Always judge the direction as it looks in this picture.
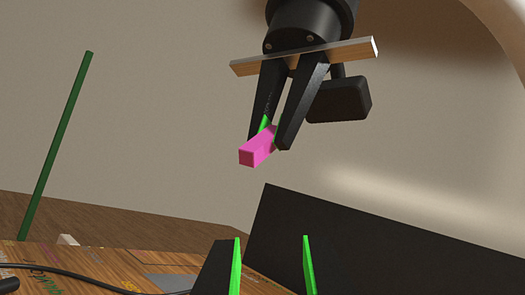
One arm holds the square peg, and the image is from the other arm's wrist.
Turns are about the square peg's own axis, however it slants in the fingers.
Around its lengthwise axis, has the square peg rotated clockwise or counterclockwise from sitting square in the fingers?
clockwise

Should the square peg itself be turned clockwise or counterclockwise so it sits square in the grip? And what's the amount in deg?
counterclockwise, 14°
